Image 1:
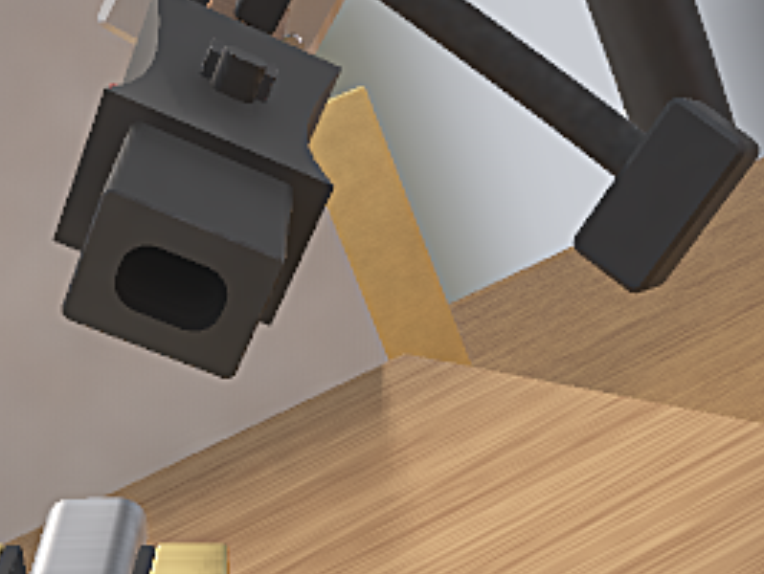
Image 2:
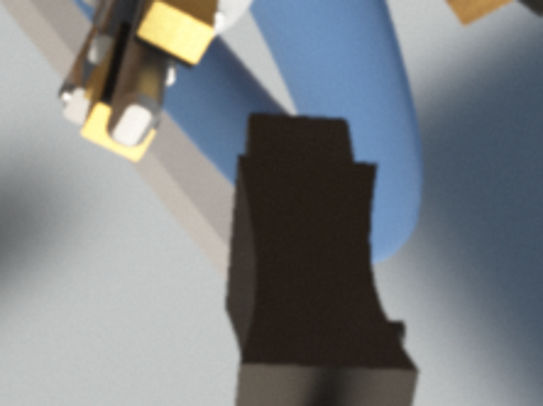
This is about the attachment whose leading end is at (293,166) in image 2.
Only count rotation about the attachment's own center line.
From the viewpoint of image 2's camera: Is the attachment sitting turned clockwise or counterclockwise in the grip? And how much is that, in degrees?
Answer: clockwise, 6 degrees

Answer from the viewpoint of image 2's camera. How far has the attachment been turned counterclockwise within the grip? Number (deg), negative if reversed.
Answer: -6
